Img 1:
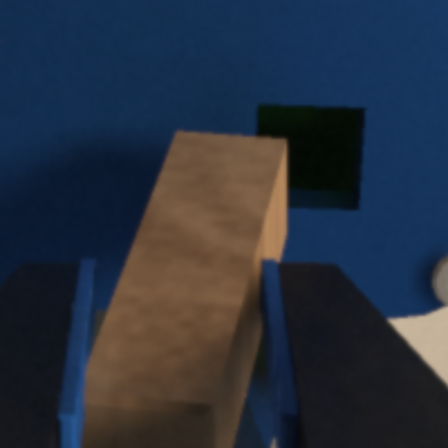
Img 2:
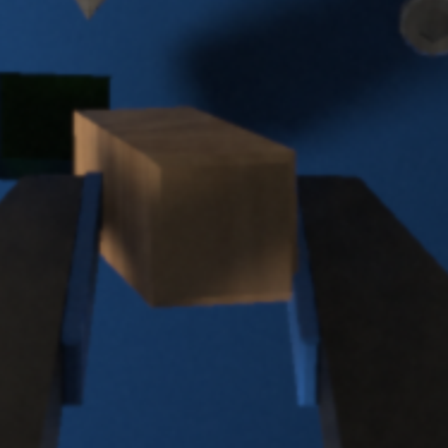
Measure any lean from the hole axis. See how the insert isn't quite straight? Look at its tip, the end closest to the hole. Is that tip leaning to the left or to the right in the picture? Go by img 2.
Left

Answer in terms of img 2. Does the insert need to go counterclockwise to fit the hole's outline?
No

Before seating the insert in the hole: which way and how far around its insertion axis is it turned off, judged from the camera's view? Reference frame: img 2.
counterclockwise 2.0°

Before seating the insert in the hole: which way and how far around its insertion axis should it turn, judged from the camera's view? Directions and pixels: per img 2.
clockwise 2.0°

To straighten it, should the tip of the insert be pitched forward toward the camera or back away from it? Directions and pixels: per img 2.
The tip should be pitched forward toward the camera.

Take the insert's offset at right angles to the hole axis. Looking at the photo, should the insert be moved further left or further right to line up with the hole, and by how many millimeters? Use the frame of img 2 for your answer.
Further left, 8.3 mm

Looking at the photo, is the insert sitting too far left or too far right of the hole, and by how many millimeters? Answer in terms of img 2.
Too far right, 8.3 mm

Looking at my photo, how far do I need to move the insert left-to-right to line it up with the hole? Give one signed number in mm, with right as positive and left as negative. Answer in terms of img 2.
-8.3 mm
